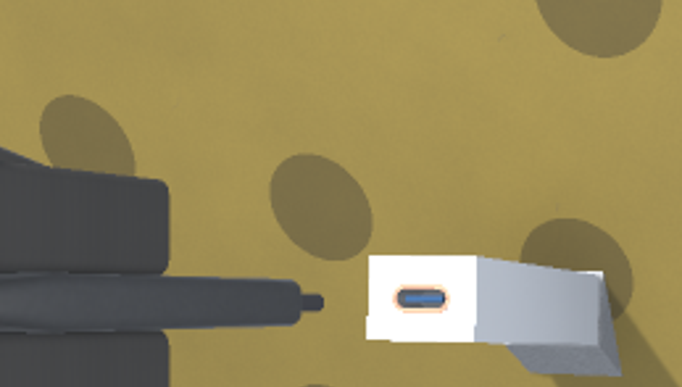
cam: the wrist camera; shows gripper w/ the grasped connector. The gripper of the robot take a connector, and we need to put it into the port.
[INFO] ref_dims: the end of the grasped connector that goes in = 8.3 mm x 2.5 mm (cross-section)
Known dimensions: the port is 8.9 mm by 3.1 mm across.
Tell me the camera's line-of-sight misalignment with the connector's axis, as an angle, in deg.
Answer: 41°
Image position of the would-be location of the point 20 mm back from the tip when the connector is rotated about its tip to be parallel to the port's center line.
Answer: [190, 295]
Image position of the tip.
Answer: [300, 302]
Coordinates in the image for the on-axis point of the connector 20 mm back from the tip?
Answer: [180, 302]
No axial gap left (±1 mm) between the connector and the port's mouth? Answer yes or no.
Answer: No
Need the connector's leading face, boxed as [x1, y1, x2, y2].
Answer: [275, 293, 325, 312]
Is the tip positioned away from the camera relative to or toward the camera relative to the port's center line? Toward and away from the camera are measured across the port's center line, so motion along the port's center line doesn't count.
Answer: Toward
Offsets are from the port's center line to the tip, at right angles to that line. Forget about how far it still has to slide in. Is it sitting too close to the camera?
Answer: Yes
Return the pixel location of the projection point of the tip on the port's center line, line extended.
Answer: [293, 288]
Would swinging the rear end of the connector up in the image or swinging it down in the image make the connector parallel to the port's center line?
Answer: Up
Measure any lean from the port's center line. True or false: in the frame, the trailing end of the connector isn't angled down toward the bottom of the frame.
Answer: False
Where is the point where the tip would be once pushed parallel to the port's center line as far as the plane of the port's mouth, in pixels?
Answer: [427, 310]
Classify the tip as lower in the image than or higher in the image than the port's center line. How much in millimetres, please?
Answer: Lower, 1.8 mm
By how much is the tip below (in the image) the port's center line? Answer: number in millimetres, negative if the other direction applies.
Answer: 1.8
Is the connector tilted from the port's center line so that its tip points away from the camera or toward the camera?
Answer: Toward
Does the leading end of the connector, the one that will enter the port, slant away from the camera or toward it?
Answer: toward
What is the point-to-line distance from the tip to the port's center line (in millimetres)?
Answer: 2.2 mm
